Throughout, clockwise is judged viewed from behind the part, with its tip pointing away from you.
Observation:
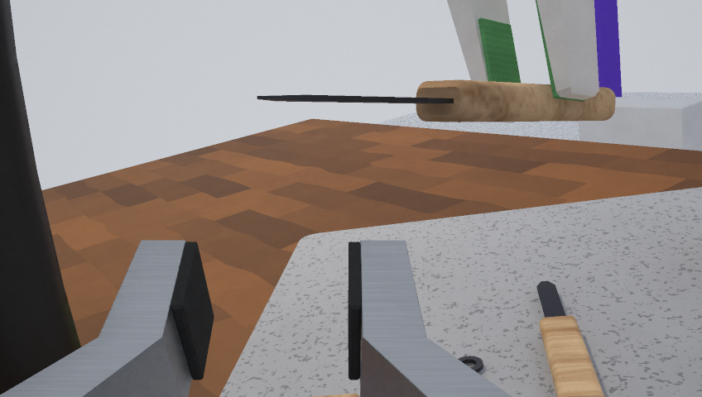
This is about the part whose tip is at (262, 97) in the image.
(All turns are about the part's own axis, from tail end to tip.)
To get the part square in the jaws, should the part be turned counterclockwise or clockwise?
Clockwise
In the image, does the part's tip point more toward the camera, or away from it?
Toward
